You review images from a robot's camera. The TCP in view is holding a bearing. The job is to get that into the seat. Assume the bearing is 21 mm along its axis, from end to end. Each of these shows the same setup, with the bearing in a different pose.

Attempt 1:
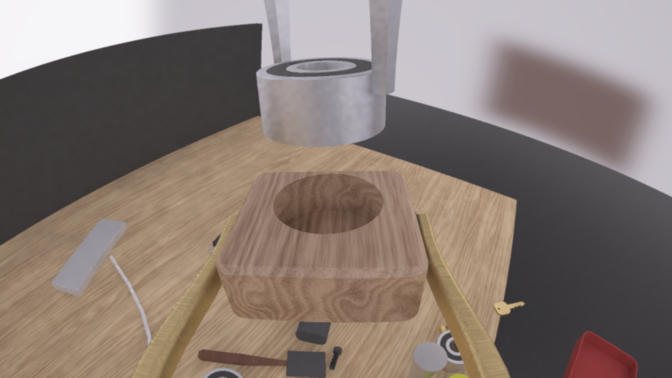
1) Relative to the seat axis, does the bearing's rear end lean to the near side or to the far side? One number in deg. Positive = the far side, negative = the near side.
0

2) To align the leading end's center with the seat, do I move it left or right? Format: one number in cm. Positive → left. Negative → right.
0.0
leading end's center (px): (323, 122)
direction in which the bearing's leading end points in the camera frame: [0.03, 0.86, 0.51]
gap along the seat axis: 3.4 cm

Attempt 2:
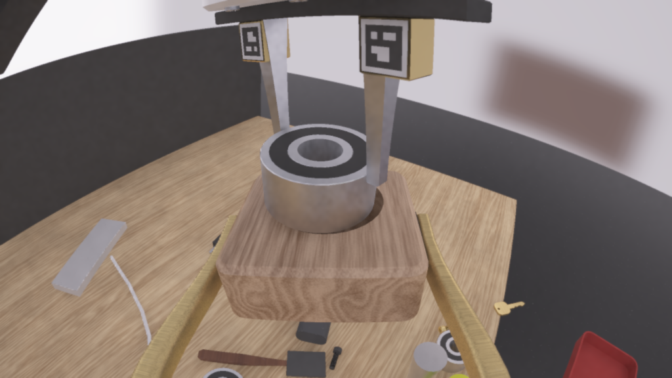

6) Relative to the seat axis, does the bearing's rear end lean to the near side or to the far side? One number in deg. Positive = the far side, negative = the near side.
-6

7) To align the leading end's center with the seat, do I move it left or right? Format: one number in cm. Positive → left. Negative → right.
-0.3
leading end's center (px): (319, 194)
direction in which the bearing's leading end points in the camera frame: [-0.05, 0.80, 0.59]
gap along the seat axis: 0.3 cm

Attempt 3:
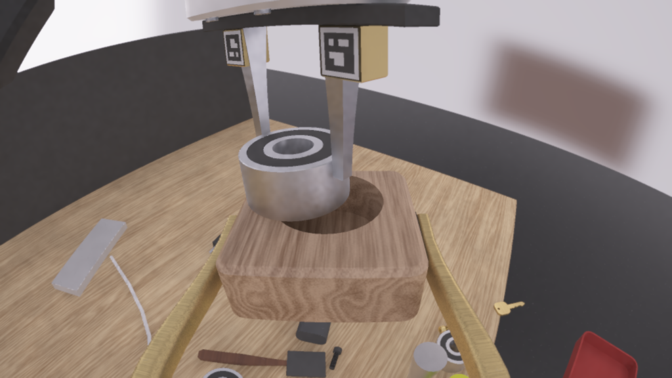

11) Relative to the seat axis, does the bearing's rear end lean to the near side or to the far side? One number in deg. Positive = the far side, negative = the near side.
0

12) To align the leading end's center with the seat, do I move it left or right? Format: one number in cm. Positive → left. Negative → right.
-1.3
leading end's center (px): (297, 191)
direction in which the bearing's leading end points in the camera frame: [0.04, 0.86, 0.50]
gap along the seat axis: 0.0 cm

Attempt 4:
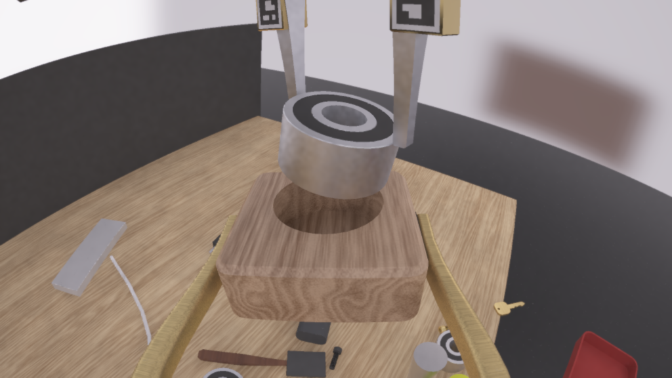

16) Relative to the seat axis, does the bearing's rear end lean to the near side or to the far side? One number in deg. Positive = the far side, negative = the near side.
-8

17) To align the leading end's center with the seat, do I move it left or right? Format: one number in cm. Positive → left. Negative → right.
0.3
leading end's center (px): (334, 162)
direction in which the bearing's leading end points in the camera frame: [-0.18, 0.78, 0.60]
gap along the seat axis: 1.6 cm

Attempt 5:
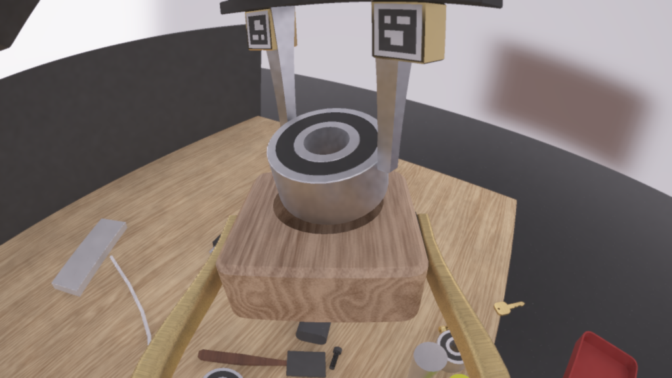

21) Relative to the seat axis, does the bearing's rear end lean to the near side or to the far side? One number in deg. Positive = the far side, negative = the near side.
-14

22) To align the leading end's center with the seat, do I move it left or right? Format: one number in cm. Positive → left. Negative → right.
0.2
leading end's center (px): (333, 181)
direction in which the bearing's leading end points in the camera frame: [0.11, 0.70, 0.70]
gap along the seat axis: 0.7 cm

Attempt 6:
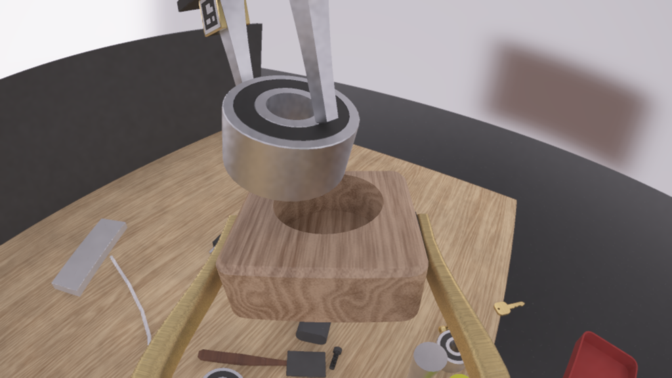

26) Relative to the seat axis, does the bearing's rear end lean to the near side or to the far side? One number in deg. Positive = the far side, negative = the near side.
-15

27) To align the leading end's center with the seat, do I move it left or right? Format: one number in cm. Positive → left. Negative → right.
-1.5
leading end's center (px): (284, 155)
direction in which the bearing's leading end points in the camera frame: [-0.20, 0.70, 0.68]
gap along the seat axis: 2.4 cm
